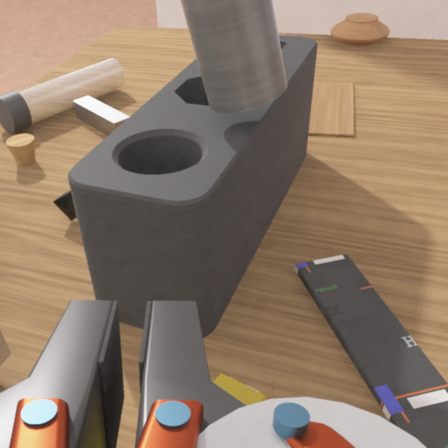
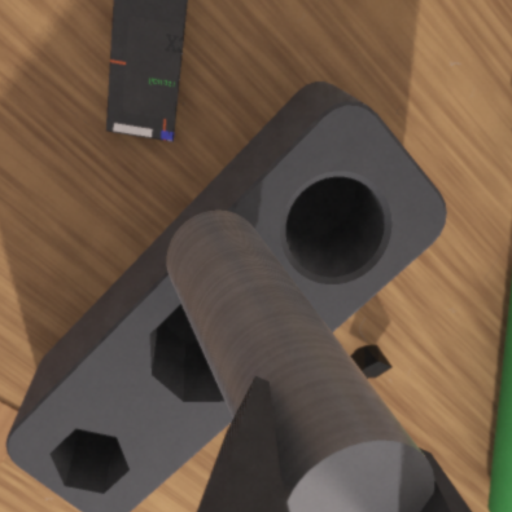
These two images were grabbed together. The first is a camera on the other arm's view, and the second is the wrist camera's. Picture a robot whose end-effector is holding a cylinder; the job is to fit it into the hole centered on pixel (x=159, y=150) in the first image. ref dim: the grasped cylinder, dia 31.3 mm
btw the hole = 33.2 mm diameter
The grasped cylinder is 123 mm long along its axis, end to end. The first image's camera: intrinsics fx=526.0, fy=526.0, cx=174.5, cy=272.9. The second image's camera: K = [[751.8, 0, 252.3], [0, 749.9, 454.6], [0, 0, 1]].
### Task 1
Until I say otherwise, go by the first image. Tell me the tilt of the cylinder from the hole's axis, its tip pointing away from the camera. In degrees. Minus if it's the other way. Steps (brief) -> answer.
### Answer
If it were straight, the cylinder would be seen about 68° from end-on
It's seen about 69° from end-on
Its back end leans 69 - 68 = 1° away from the camera, so its tip points toward the camera
Final answer: -1
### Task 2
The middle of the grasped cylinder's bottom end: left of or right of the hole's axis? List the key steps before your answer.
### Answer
Tip at (247, 94), hole at (159, 150)
Gap along the axis ≈ 11.5 mm
Pushed straight in, it lands at (247, 121)
Its miss has a component of 87.9 px right
Scale that way ≈ 2.52 px/mm
Offset = 87.9 / 2.52 = 34.9 mm
Final answer: right
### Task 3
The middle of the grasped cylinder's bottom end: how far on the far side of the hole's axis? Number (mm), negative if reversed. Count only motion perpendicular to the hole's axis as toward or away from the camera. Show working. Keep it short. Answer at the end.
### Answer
The first image: tip at (247, 94), hole at (159, 150)
The second image: tip at (215, 258), hole at (336, 230)
Let g be the gap along the axis, d the offset away from the first image's camera, and s the offset to the right in the first image
s ≈ 34.9 mm
In the first image it looks 18.3 mm out along the axis: 0.89 g + 0.45 d - 0.04 s = 18.3
In the second image it looks -36.6 mm across the axis (right is positive): -0.84 d - 0.54 s = -36.6
Solving: g = 11.4 mm, d = 21.1 mm
Final answer: 21.1
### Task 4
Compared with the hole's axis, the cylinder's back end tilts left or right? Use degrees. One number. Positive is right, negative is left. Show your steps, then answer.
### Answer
Tip at (247, 94)
30 mm back along its center line: (229, 16)
If it were straight, that would be at (249, 12)
The difference has a component of 19.5 px left
At about 2.79 px/mm, that's 19.5 / 2.79 = 7.0 mm
Its back end leans asin(7.0 / 30) = 13° that way, so its tip points right
Final answer: -13
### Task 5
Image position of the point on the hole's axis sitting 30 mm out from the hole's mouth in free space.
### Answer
(152, 71)
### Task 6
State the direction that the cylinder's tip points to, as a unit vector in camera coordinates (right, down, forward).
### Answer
[0.30, 0.74, 0.60]
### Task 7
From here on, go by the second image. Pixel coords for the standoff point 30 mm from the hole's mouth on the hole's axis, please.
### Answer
(352, 256)
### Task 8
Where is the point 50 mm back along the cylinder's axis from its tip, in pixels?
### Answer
(257, 331)
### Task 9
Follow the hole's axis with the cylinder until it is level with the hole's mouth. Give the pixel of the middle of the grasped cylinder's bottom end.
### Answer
(214, 248)
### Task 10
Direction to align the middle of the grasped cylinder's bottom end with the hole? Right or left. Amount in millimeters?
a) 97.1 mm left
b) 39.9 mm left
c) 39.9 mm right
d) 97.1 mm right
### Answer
c
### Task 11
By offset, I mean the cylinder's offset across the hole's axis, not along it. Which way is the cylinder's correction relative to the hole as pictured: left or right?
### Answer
Right
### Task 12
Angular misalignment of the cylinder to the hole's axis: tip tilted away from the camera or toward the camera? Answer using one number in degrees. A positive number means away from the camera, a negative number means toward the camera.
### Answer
-10
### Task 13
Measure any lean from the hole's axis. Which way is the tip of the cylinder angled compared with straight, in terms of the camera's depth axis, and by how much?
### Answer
Toward the camera, 10°
